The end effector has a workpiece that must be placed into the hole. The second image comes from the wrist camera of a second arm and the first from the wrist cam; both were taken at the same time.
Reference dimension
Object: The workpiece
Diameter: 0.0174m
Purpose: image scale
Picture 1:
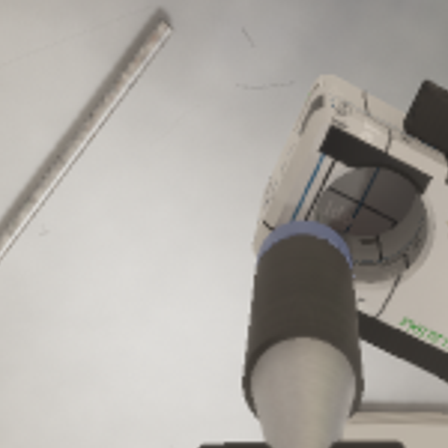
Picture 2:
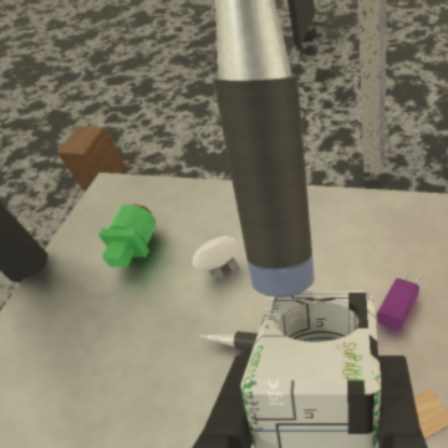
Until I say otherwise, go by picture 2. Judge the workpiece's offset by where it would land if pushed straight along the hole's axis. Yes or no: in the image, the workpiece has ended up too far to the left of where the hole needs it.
Yes

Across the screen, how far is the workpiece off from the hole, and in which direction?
8.6 mm to the left

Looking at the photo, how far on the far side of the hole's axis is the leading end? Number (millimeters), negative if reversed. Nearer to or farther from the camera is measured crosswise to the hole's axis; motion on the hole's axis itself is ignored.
+10.0

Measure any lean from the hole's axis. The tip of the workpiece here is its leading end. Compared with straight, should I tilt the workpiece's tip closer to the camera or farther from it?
Closer to the camera.

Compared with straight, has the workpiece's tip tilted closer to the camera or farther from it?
Farther from the camera.

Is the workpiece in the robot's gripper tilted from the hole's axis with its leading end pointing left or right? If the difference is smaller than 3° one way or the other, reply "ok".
ok

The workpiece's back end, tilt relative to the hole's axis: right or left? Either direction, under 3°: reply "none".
none
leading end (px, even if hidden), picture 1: [304, 265]
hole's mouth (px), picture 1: [370, 229]
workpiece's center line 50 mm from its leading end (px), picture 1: [303, 395]
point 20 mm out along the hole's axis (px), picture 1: [374, 265]
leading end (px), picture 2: [283, 283]
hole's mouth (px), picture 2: [318, 317]
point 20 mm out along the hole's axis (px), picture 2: [314, 245]
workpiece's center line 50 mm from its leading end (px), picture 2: [253, 59]
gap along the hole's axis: 5.8 mm
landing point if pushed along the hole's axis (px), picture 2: [285, 302]
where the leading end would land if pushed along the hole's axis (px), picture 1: [304, 255]
